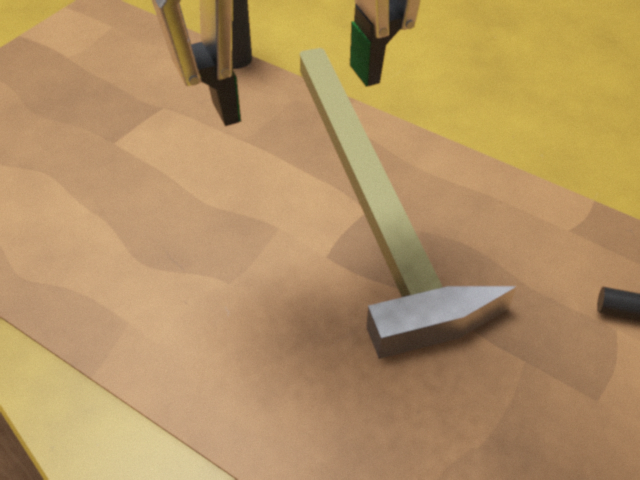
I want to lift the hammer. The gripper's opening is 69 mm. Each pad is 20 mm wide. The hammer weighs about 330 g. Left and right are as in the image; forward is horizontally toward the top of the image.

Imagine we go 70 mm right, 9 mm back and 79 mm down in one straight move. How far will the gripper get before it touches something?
All the way
